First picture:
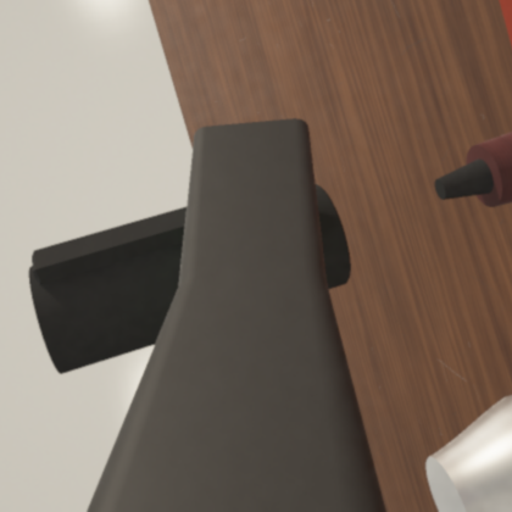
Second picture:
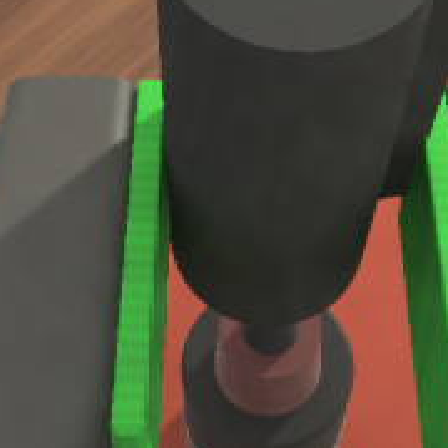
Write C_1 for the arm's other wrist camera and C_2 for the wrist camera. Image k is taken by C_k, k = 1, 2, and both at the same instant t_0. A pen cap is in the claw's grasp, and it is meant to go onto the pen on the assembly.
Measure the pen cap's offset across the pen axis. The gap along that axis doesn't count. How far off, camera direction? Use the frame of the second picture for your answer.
1.4 mm too close to the camera.
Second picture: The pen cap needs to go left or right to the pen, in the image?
Right
